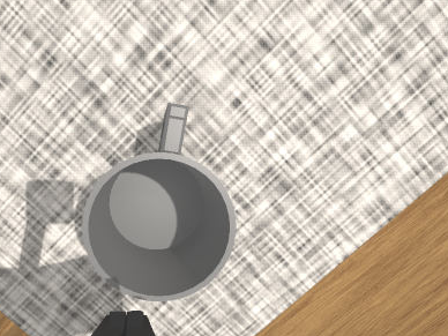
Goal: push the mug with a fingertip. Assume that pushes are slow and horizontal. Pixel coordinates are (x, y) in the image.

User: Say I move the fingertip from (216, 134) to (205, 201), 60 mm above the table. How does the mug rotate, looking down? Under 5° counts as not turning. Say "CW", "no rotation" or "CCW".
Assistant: CW
